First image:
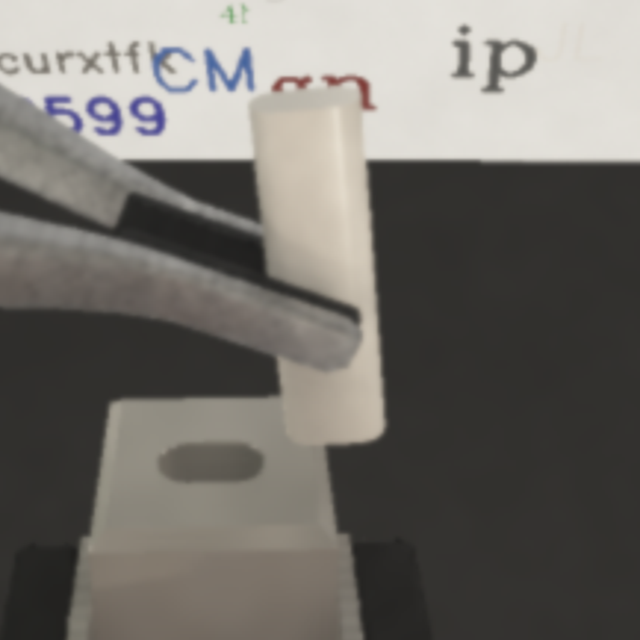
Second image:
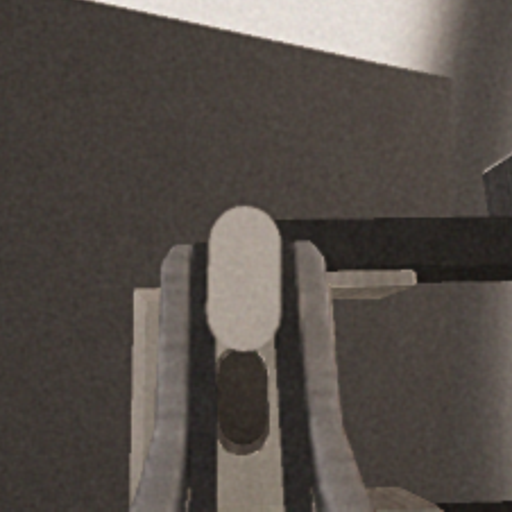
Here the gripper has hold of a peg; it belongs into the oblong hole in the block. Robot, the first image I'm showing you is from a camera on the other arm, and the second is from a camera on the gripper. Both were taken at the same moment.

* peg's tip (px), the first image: (335, 427)
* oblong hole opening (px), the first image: (211, 461)
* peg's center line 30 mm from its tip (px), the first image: (311, 175)
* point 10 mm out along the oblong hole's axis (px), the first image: (209, 385)
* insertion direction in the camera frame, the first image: [0.02, 0.91, 0.41]
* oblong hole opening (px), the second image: (241, 400)
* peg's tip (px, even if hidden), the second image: (242, 275)
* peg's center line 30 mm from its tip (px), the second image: (243, 276)
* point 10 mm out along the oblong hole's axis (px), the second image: (240, 402)
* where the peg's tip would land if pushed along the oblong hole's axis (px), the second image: (243, 279)
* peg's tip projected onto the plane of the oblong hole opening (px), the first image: (334, 463)
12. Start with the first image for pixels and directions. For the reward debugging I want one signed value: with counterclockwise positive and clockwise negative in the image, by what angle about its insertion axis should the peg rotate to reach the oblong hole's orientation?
3°
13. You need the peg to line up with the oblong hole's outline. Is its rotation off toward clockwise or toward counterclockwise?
It's off toward clockwise.
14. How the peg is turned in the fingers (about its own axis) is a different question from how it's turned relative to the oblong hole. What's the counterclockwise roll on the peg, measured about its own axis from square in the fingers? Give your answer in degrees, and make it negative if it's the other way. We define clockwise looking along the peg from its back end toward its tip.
-3
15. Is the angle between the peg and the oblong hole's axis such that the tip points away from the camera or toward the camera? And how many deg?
0°
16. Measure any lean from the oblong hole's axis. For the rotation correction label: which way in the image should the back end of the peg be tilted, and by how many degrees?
Right, 6°
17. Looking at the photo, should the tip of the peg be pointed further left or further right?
It should be pointed further left.
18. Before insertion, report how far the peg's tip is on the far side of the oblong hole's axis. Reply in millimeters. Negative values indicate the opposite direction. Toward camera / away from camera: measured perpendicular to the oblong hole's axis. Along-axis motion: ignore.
0
